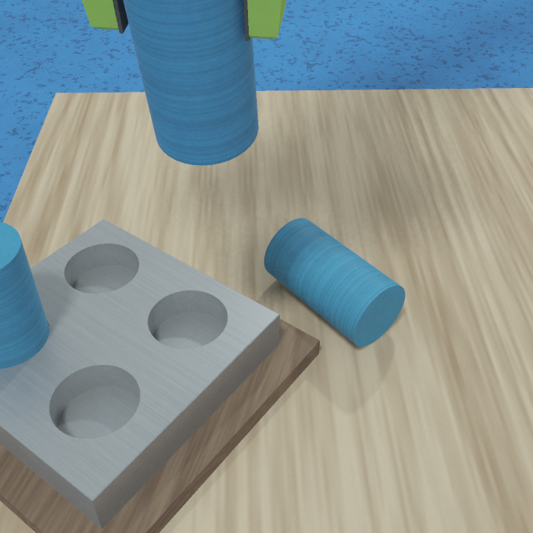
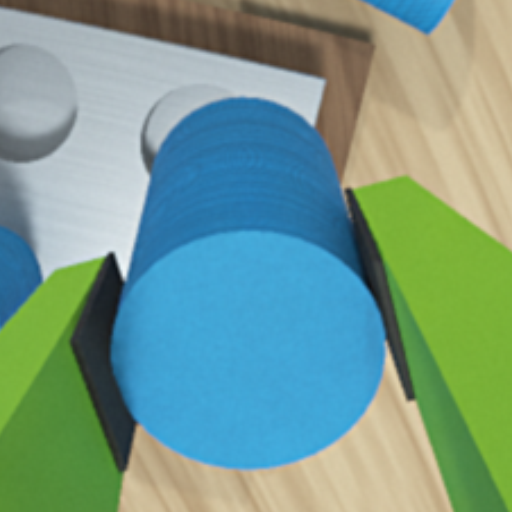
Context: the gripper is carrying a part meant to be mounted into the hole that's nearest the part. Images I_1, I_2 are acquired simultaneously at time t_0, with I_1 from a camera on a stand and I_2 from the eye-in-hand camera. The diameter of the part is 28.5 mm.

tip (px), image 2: (243, 186)

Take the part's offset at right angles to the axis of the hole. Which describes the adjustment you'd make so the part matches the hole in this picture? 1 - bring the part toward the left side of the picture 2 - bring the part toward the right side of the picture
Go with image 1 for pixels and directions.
1

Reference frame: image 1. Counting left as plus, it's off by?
-11.0 mm
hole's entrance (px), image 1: (187, 318)
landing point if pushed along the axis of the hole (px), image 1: (219, 325)
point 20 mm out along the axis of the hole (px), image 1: (183, 278)
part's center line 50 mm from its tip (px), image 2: (248, 346)
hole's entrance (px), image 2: (200, 144)
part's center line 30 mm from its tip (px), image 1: (192, 33)

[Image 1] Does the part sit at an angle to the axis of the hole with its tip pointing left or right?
right

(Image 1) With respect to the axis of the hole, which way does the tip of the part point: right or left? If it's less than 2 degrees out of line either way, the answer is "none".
right

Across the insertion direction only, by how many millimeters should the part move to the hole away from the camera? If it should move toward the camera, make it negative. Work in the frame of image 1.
+4.8 mm

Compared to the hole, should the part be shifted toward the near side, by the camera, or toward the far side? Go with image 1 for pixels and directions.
Toward the far side, 4.8 mm.

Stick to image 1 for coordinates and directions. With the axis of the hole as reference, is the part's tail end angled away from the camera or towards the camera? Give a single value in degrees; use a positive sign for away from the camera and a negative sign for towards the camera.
-11

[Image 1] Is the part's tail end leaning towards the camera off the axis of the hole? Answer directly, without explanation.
yes
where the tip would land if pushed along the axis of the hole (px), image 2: (251, 138)
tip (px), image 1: (207, 128)
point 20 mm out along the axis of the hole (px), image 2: (194, 153)
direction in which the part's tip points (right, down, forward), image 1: [0.04, 0.59, 0.81]

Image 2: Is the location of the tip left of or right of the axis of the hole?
right

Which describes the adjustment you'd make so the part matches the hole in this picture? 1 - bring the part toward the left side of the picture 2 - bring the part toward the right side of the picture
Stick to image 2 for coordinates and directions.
1
